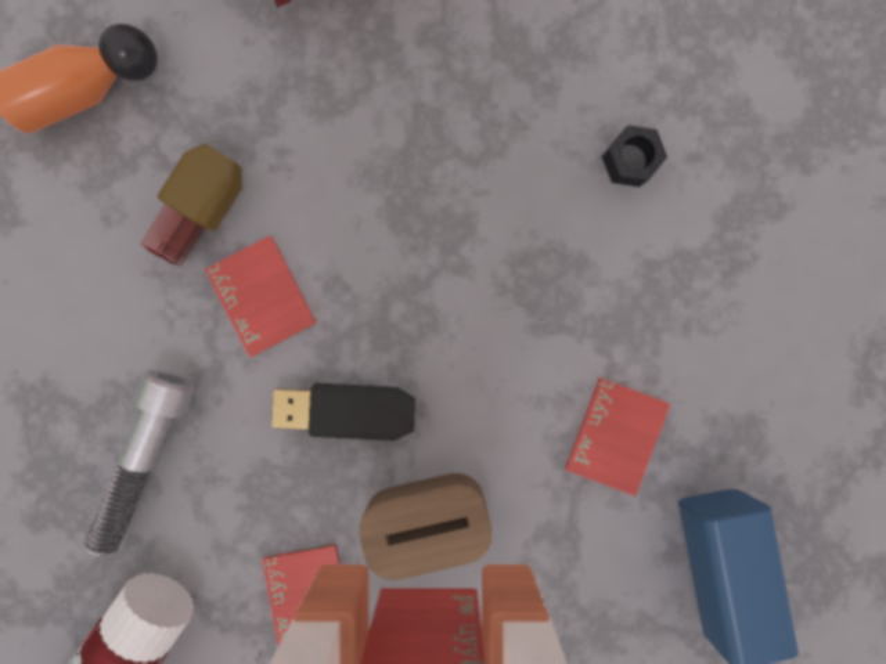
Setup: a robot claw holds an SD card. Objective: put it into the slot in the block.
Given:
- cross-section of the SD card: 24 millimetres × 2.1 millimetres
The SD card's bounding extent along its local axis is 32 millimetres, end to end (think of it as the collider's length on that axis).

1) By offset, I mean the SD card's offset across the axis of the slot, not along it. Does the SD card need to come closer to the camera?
Yes.

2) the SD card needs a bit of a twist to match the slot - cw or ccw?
ccw

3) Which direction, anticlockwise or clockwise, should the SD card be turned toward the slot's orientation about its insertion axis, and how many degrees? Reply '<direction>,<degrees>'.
anticlockwise,13

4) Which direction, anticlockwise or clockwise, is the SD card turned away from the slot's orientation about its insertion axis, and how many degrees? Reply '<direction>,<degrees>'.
clockwise,13

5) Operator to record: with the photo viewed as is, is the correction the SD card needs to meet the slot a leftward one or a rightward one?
Leftward
